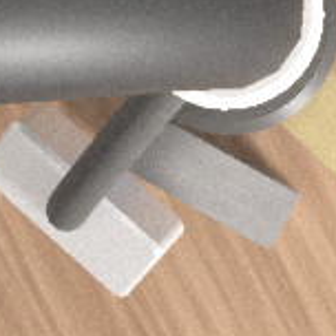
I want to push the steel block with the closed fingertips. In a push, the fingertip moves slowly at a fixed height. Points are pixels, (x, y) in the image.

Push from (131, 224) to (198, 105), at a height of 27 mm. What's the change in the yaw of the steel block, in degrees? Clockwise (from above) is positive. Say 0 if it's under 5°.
52
